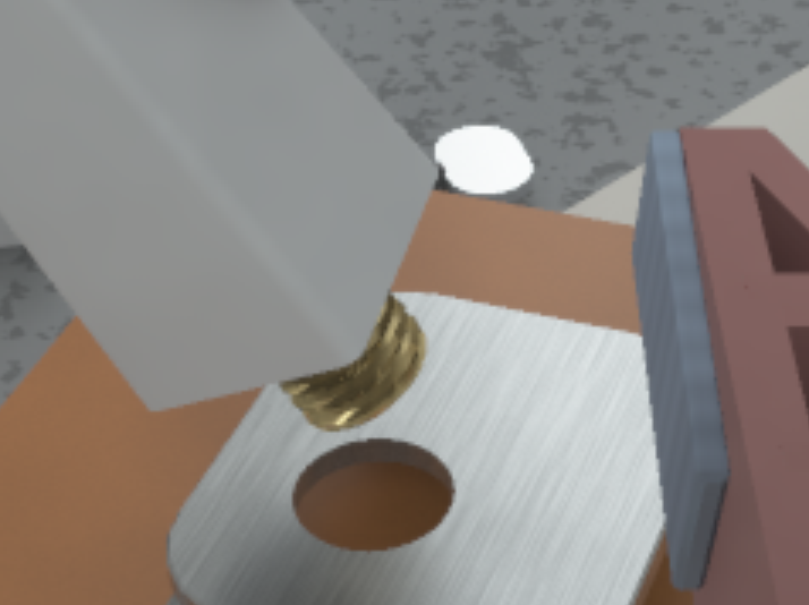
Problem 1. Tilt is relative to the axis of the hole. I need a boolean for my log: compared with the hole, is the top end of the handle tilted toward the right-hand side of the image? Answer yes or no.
no
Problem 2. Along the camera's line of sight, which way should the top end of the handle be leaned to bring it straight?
Toward the camera
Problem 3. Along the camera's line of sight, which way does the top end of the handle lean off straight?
Away from the camera
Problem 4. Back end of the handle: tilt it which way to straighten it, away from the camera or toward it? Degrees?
Toward the camera, 4°
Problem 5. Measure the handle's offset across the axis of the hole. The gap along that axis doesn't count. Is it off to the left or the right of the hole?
right
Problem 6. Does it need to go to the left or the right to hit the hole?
left
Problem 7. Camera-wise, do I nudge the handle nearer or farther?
nearer
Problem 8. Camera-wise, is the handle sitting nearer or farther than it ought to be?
farther
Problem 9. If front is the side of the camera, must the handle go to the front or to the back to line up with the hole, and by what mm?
To the front, 4.4 mm.
